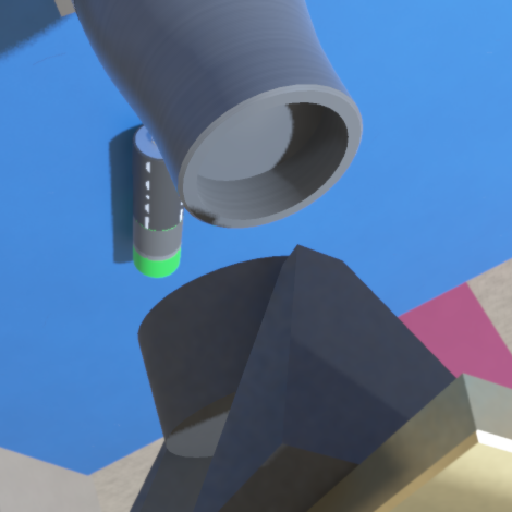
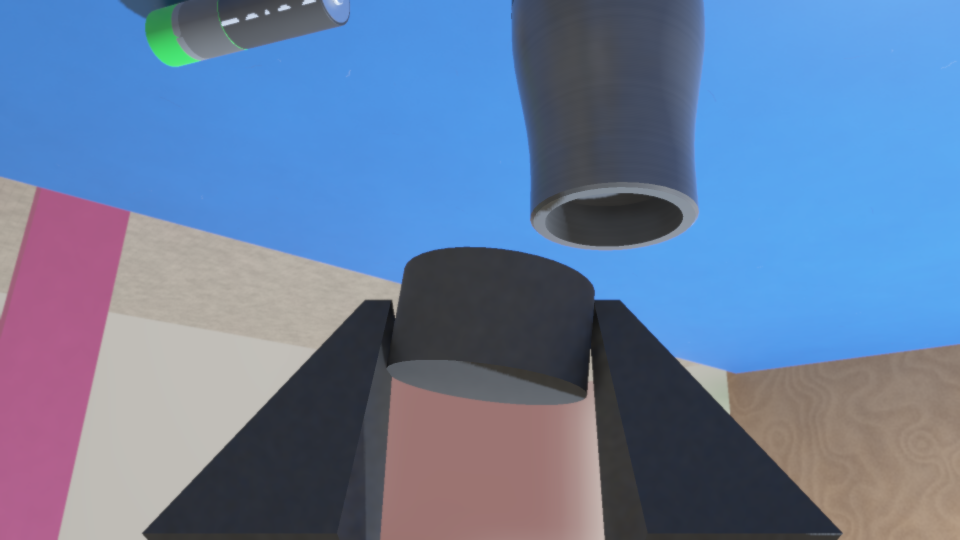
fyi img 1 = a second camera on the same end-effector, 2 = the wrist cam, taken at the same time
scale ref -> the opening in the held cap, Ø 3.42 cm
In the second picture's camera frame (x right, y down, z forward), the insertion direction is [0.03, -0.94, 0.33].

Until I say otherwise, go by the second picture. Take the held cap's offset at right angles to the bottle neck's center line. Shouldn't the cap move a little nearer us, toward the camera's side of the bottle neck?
No

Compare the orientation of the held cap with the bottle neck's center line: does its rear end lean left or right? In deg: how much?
Left, 5 degrees

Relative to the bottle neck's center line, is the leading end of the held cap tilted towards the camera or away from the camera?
Away

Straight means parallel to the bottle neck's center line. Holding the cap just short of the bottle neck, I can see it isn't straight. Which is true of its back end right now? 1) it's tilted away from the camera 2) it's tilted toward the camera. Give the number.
2
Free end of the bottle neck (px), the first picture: (273, 165)
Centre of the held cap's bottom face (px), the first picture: (238, 311)
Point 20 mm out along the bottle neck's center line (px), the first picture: (321, 258)
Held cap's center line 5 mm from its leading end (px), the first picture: (247, 336)
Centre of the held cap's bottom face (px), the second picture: (499, 283)
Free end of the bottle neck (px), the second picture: (612, 222)
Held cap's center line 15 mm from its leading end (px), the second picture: (489, 359)
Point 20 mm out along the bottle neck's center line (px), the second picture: (616, 318)
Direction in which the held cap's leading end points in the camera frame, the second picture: [0.12, -0.93, 0.35]
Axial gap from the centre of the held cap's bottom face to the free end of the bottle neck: 13.9 mm
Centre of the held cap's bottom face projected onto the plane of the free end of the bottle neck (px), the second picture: (500, 217)
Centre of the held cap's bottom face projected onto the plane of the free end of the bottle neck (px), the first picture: (212, 251)

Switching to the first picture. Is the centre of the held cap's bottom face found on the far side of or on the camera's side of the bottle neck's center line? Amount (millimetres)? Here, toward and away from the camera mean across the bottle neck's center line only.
Far side, 15.8 mm

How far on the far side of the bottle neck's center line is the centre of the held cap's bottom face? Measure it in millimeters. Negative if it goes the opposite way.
15.8

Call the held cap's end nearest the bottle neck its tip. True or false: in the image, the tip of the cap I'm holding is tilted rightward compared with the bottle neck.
True
